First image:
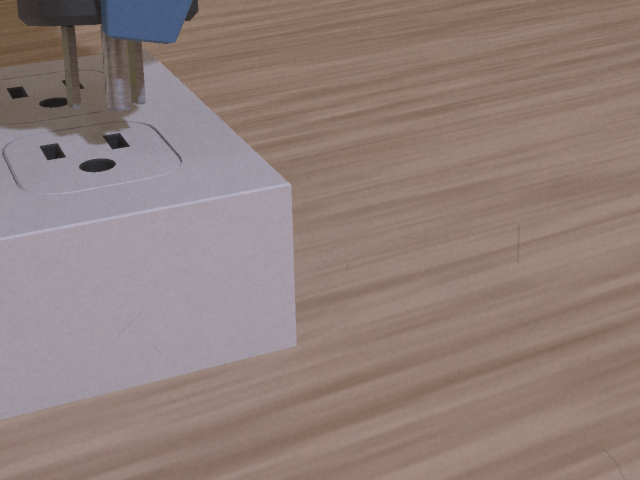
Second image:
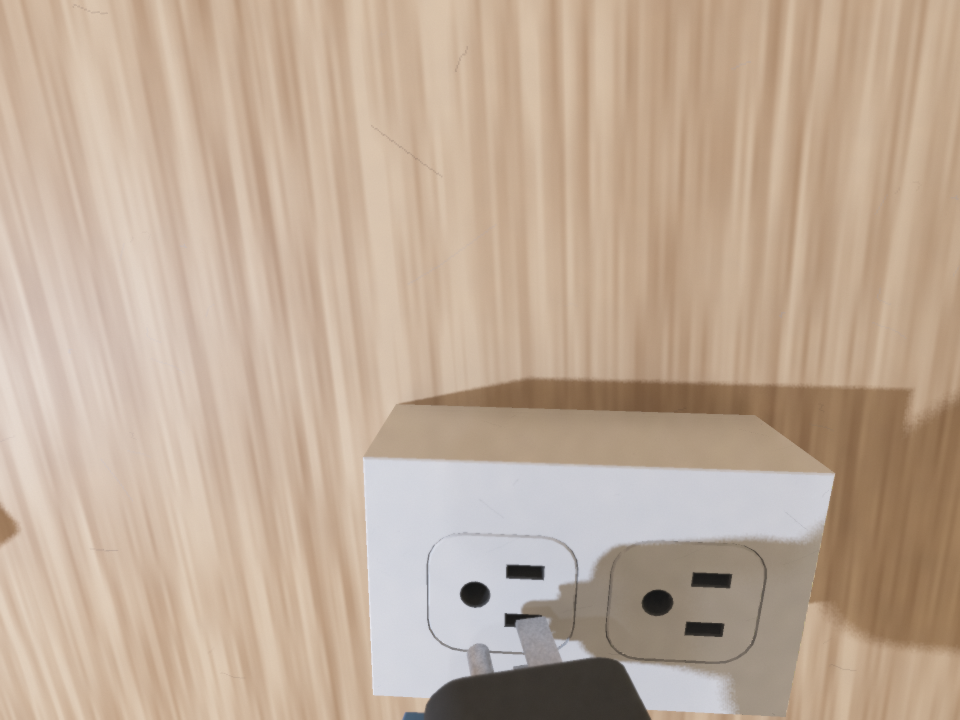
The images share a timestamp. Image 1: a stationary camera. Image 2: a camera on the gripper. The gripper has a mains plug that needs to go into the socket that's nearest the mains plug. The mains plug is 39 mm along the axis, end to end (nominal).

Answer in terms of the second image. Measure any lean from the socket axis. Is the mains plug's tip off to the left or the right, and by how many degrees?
The left, 13.1°

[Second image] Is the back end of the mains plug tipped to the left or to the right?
right

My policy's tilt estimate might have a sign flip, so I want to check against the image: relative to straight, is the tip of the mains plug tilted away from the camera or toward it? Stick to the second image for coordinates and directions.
The tip is tilted toward the camera.

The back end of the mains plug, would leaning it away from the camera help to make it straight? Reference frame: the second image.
No

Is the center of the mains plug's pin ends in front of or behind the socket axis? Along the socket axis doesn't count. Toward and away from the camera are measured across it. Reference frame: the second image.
Behind

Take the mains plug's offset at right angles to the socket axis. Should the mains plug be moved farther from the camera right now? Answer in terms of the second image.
No

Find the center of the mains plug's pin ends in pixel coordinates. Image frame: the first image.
(112, 107)

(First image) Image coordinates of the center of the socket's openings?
(90, 154)

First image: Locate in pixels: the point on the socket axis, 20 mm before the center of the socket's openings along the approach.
(78, 54)

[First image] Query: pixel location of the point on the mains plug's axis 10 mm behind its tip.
(108, 55)

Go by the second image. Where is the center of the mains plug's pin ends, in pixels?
(504, 646)

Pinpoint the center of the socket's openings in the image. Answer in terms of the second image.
(501, 595)

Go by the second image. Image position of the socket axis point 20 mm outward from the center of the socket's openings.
(500, 669)

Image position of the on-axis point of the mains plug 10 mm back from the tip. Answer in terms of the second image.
(516, 690)

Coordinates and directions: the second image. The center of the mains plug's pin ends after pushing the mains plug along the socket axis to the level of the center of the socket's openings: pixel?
(504, 616)

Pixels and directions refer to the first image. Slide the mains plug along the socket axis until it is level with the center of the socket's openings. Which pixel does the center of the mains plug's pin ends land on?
(117, 148)

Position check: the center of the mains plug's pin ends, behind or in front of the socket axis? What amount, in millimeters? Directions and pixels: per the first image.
Behind, 2.0 mm

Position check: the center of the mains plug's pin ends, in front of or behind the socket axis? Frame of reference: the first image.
Behind
